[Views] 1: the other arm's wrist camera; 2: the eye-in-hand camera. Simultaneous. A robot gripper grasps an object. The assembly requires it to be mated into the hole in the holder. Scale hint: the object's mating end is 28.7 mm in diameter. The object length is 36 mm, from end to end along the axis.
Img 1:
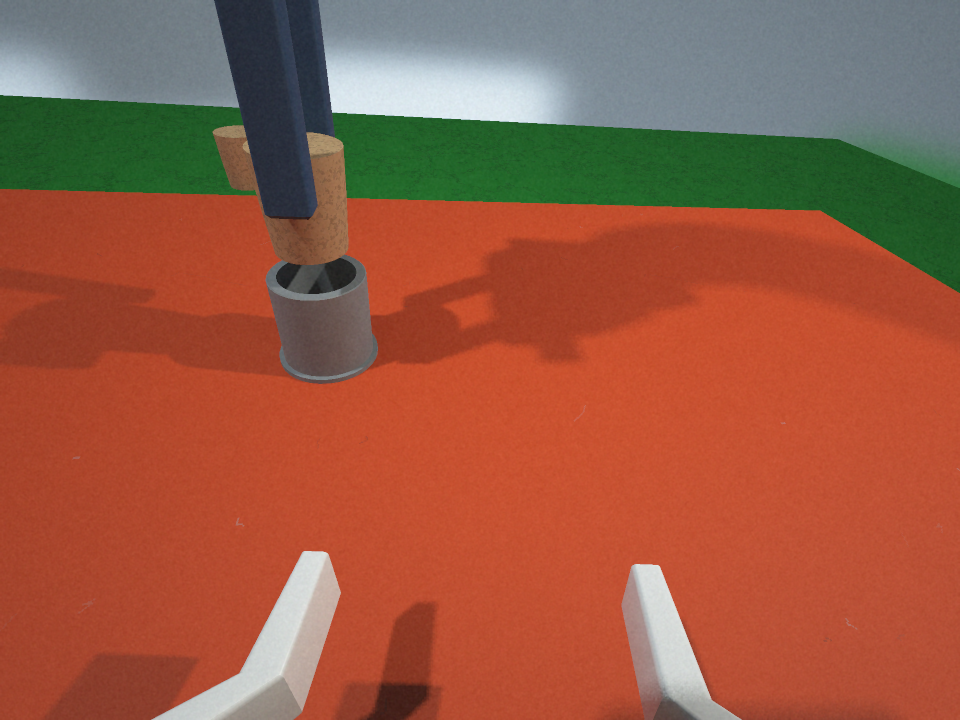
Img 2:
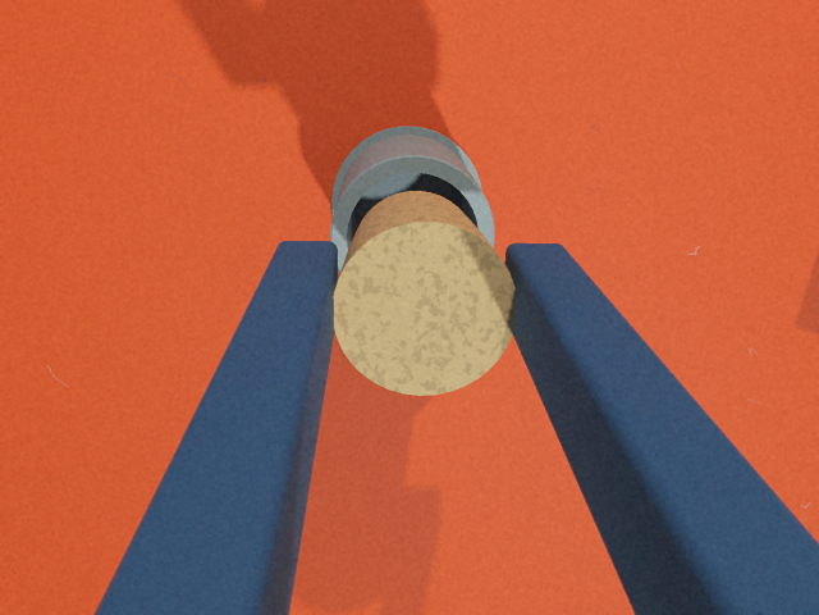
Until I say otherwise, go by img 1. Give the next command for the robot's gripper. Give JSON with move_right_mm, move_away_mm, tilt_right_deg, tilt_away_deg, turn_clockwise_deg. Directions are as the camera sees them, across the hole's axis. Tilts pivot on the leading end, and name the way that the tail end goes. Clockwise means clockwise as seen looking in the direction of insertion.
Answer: {"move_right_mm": 0.2, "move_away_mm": 0.0, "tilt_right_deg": 0, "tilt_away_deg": 0, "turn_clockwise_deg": 0}
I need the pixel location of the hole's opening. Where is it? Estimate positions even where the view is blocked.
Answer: [317, 273]
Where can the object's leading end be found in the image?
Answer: [312, 247]
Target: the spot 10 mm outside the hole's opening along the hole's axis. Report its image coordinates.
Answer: [313, 249]
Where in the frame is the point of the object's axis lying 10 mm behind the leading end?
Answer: [307, 222]
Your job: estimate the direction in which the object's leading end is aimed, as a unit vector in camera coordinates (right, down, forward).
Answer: [-0.07, 0.76, 0.64]
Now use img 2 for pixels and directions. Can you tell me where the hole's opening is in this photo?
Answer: [413, 238]
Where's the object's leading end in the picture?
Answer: [415, 252]
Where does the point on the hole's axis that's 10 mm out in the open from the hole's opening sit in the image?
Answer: [414, 250]
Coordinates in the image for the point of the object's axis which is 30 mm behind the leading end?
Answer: [423, 300]
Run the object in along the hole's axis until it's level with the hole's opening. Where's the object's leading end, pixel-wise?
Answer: [413, 239]
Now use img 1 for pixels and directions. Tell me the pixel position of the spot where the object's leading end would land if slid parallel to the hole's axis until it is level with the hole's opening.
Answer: [316, 273]
